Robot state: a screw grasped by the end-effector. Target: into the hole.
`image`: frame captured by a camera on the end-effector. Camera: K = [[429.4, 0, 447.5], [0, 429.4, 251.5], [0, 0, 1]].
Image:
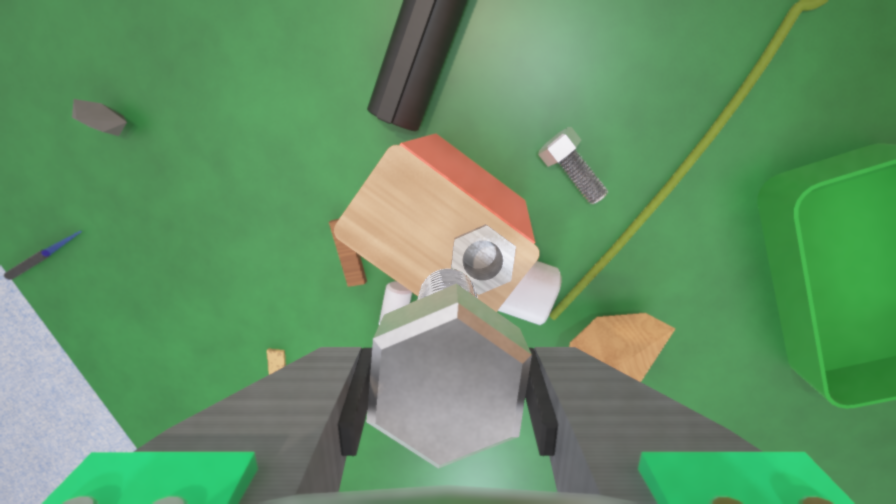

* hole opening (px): (482, 260)
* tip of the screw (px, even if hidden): (447, 294)
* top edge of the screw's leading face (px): (447, 269)
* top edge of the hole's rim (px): (483, 240)
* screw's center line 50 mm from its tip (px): (447, 381)
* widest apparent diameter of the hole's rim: 41 px
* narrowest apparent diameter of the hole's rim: 40 px
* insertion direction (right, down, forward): [0.00, -0.14, 0.99]
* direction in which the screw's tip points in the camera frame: [0.00, -0.19, 0.98]
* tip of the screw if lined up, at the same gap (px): (500, 297)
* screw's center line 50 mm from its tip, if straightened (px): (446, 367)
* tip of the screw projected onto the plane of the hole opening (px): (448, 258)
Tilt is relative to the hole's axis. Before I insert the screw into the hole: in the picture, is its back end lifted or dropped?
Dropped
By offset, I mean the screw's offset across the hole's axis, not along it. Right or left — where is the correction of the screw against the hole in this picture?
Right
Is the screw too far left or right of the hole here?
left
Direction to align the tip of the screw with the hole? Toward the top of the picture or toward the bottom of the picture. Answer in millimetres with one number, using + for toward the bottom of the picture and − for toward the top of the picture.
+0.9
